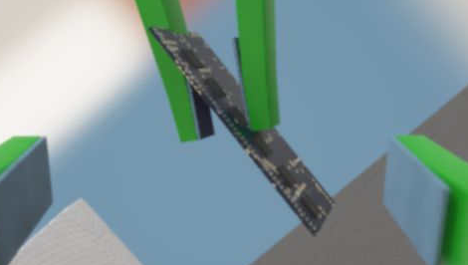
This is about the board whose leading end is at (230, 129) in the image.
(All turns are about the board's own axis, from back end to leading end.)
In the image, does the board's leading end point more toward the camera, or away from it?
Toward
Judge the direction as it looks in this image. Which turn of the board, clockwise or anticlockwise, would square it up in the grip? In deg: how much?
Clockwise, 30 deg
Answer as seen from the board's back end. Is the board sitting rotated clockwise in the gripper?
Yes
